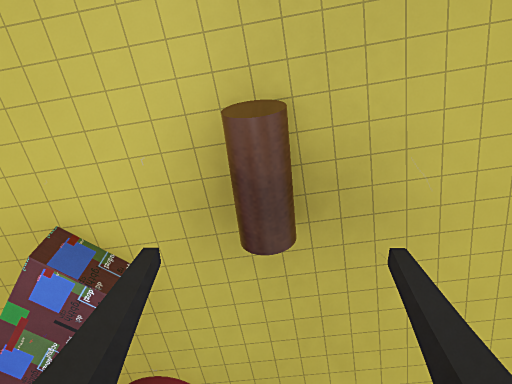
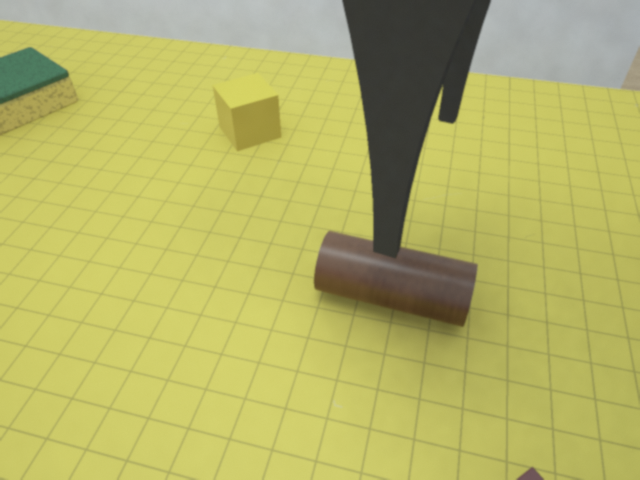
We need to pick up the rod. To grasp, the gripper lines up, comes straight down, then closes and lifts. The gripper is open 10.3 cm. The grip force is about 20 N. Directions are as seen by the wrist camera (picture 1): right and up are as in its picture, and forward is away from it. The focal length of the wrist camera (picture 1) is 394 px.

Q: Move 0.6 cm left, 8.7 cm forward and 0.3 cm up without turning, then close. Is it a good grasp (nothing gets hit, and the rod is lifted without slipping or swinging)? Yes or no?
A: Yes

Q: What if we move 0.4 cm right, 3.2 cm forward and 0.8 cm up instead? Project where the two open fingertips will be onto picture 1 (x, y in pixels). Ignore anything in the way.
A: (181, 230) and (375, 230)

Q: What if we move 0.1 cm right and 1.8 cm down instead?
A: (163, 293) and (391, 295)

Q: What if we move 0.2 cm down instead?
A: (160, 258) and (388, 259)

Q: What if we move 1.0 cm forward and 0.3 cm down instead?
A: (164, 258) and (381, 259)

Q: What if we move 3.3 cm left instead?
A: (87, 254) and (313, 255)

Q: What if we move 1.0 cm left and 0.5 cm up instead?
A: (138, 243) and (366, 243)

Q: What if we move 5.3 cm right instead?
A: (276, 254) and (507, 255)
